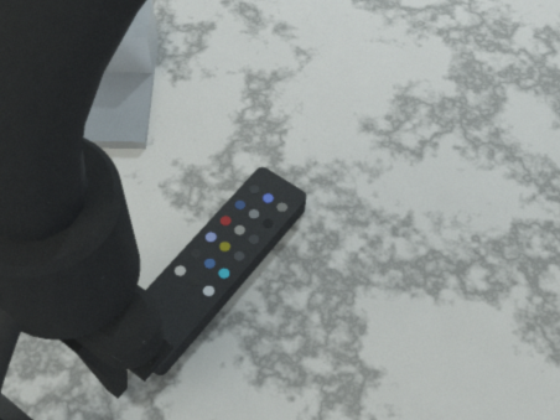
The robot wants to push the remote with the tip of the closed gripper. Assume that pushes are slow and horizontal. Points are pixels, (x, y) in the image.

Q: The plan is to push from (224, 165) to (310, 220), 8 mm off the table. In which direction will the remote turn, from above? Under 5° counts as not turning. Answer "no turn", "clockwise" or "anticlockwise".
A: clockwise
